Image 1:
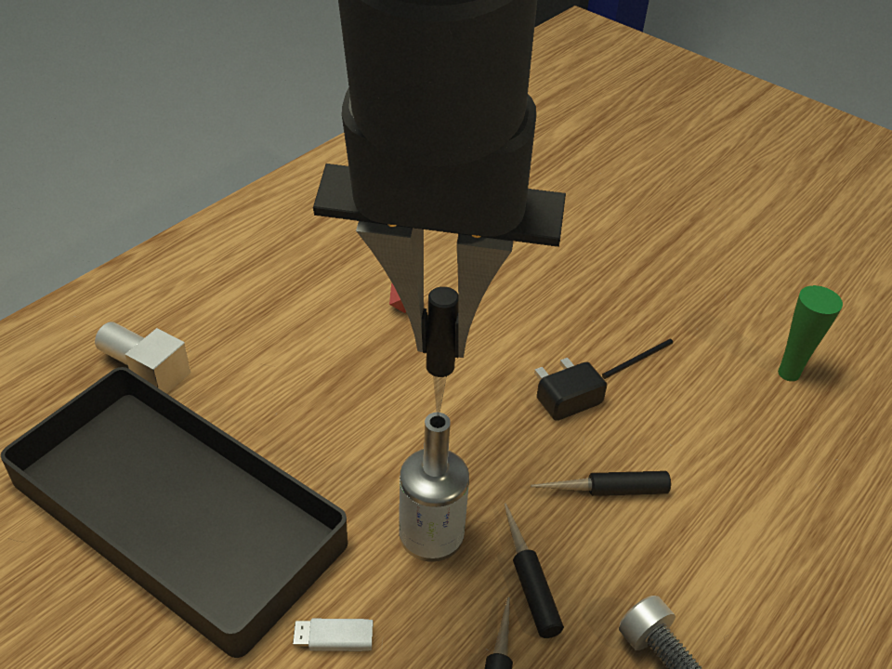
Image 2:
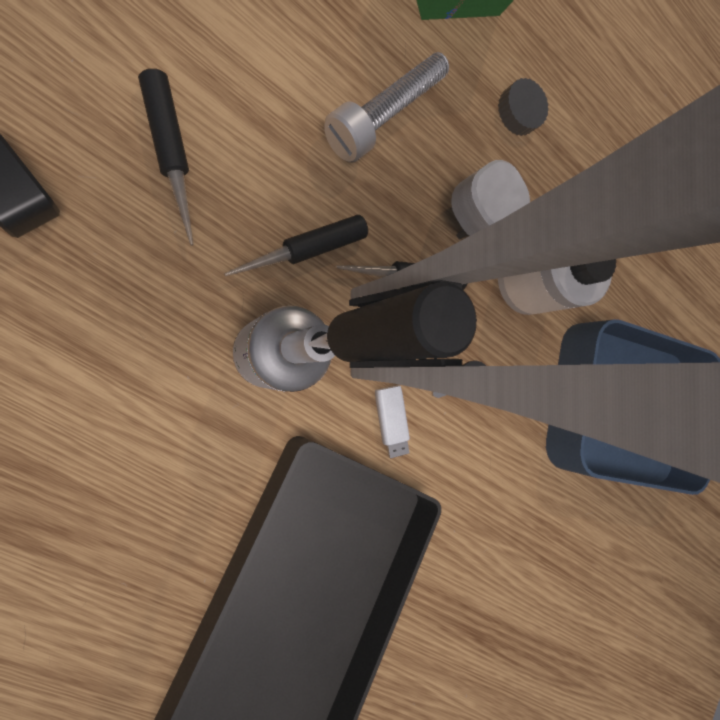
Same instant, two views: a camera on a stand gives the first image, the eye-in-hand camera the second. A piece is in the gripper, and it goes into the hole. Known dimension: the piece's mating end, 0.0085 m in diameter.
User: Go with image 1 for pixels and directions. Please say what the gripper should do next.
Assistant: Shift the piece 4.6 mm toward the camera. Then slide it straight in.
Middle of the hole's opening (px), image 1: (437, 421)
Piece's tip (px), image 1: (437, 415)
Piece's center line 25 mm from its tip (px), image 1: (439, 385)
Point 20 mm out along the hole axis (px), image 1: (438, 397)
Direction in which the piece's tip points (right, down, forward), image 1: [-0.04, 0.70, 0.72]
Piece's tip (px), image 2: (310, 344)
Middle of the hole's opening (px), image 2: (322, 342)
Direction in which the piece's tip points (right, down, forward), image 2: [-0.38, 0.01, 0.93]
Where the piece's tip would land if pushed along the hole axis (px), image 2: (310, 344)
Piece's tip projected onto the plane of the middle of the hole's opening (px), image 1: (437, 415)
